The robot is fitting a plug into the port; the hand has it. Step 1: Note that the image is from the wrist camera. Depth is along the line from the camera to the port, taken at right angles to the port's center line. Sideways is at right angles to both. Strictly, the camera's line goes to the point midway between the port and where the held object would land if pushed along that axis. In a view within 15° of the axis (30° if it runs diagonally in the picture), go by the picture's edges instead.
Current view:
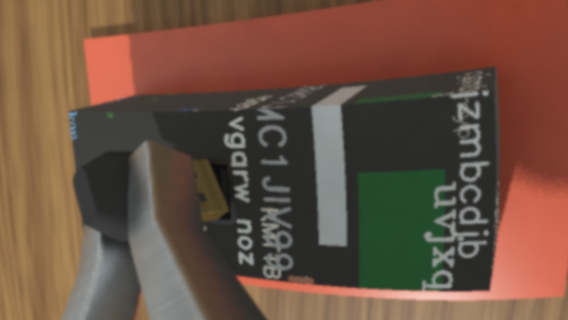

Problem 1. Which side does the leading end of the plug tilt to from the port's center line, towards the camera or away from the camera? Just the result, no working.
Towards
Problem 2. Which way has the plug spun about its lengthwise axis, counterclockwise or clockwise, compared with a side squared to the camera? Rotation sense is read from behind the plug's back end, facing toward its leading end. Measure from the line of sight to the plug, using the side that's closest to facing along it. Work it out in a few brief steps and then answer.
Across its leading end, its midline runs from x=202, y=164 to x=223, y=215
Square to the camera, that would run from x=210, y=160 to x=214, y=218
So it's rolled about 27° counterclockwise
Final answer: Counterclockwise
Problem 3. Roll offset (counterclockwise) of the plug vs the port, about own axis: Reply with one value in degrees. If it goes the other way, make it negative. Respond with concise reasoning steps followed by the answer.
Across its leading end, its midline runs from x=202, y=164 to x=223, y=215
Matched to the port, that would run from x=214, y=160 to x=210, y=218
So it's rolled about 37° counterclockwise
Final answer: 37
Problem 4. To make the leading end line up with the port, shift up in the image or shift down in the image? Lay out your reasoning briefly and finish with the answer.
Leading end at x=212, y=189, port at x=219, y=192
Gap along the axis ≈ 2.4 mm
Pushed straight in, it lands at x=218, y=185
Its miss has a component of 5.6 px up in the image
Scale that way ≈ 4.76 px/mm
Offset = 5.6 / 4.76 = 1.2 mm
Final answer: Down
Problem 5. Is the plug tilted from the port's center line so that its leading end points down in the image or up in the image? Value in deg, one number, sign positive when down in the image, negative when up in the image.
20
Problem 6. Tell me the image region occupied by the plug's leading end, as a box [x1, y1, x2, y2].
[196, 158, 230, 220]
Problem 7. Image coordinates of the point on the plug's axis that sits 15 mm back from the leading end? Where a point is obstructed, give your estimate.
x=151, y=193
